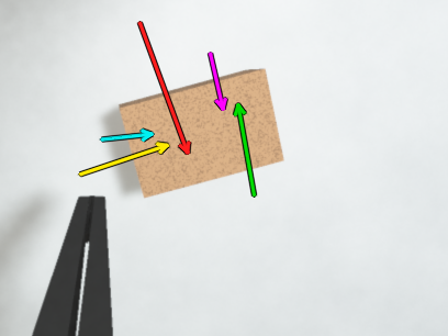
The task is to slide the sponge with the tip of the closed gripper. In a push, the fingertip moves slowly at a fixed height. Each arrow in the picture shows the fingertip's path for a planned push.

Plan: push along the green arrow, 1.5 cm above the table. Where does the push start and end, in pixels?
From [254, 195] to [238, 105]

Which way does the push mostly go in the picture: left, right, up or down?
up

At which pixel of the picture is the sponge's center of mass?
[197, 131]

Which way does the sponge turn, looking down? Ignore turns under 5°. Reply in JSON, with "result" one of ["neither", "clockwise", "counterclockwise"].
{"result": "counterclockwise"}
